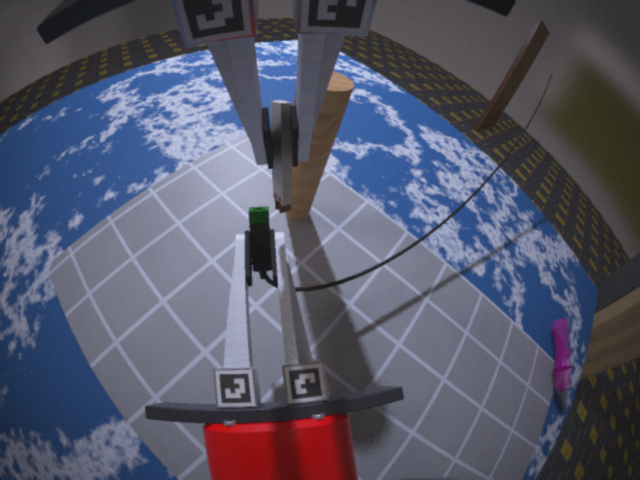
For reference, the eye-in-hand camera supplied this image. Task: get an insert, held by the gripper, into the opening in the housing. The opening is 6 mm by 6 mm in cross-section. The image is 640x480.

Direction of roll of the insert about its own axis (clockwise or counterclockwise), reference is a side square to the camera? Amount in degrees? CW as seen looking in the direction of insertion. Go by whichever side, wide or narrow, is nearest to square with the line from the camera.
Hard to tell from this view: probably between 1 deg clockwise and 38 deg counterclockwise. A closer look or another angle would help.
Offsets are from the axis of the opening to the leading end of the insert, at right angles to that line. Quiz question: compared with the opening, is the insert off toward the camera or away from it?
Toward it
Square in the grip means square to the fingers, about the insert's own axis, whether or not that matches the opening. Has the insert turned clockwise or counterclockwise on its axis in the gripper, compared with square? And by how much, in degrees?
Can't tell exactly from this view: somewhere between 2 deg counterclockwise and 41 deg counterclockwise. A closer look or another angle would help.
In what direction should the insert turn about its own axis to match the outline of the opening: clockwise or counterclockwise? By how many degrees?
Hard to tell from this view: somewhere between 35 deg clockwise and 5 deg counterclockwise. I'd look again from closer, or from another side.
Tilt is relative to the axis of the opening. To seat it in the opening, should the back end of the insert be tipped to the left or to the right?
right
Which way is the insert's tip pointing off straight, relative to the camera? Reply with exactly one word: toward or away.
away
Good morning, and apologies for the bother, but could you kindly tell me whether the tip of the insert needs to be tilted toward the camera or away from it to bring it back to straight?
Toward
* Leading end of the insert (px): [283, 209]
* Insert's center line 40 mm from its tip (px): [280, 124]
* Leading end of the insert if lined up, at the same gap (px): [258, 206]
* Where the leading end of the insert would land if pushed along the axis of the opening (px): [283, 212]
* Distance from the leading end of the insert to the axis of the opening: 15 mm
